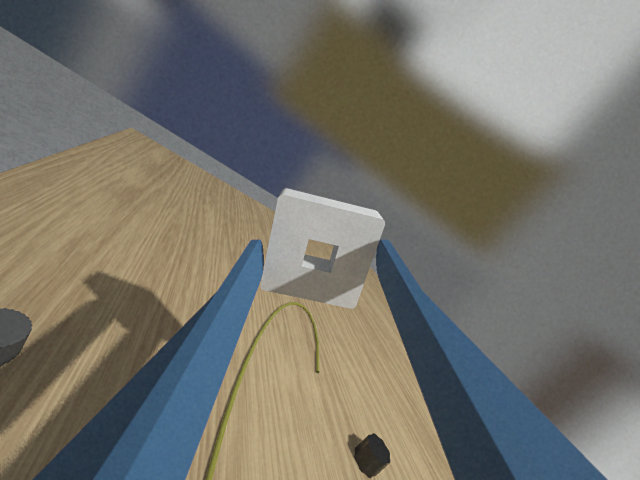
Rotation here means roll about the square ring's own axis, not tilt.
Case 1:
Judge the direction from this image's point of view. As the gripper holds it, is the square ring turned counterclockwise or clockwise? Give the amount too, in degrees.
Clockwise, 14 degrees
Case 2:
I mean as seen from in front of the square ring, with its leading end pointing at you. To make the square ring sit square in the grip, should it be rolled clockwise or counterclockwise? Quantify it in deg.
Clockwise, 14 degrees
